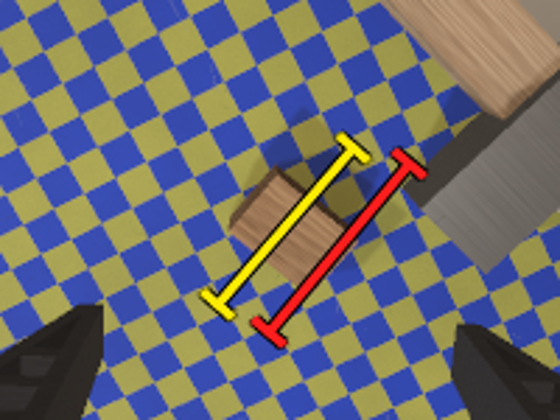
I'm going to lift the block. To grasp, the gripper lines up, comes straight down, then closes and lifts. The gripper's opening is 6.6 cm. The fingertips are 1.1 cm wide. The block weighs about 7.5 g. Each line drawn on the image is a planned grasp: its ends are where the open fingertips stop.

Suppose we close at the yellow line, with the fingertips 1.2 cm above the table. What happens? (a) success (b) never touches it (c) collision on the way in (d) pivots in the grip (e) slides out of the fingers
a
